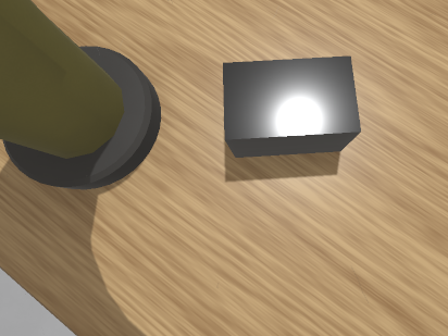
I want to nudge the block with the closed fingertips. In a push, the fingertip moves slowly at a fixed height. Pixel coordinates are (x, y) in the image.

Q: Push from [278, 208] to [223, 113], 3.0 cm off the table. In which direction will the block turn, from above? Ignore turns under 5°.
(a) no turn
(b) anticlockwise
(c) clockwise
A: c
